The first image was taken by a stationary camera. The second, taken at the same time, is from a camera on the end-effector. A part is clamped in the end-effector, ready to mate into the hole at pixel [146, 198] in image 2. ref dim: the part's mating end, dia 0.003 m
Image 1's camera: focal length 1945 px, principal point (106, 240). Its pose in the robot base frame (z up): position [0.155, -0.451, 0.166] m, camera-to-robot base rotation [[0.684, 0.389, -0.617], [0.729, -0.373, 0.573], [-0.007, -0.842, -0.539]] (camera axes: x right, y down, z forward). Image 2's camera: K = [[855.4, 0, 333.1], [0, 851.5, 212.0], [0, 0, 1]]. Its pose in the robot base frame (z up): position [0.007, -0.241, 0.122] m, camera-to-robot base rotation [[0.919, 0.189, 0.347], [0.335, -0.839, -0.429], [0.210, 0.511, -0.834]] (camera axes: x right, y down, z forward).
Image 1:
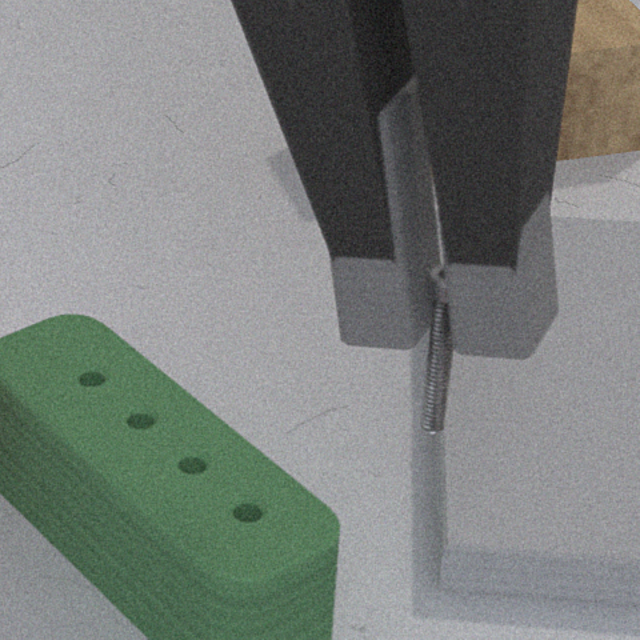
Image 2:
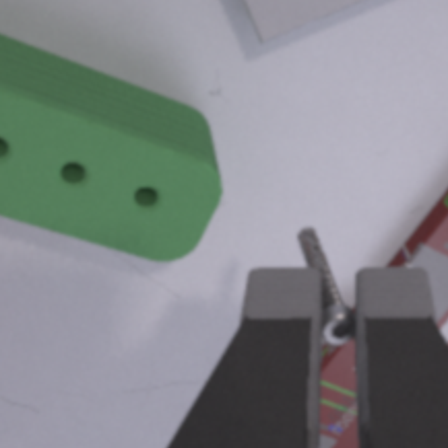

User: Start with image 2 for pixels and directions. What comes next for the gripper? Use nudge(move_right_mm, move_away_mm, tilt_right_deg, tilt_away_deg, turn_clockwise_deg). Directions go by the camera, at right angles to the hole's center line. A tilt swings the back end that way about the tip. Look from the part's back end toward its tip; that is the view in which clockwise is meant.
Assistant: nudge(-22.5, 0.2, 0, 0, 0)
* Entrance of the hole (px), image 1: (247, 509)
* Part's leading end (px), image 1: (432, 427)
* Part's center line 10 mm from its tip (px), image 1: (439, 359)
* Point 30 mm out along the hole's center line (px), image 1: (255, 317)
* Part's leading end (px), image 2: (307, 235)
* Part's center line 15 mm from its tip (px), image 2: (328, 297)
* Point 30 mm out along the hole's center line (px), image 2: (152, 313)
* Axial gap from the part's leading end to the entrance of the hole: 19 mm
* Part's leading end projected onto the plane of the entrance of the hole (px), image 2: (285, 171)
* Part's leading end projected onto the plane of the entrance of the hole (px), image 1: (419, 549)
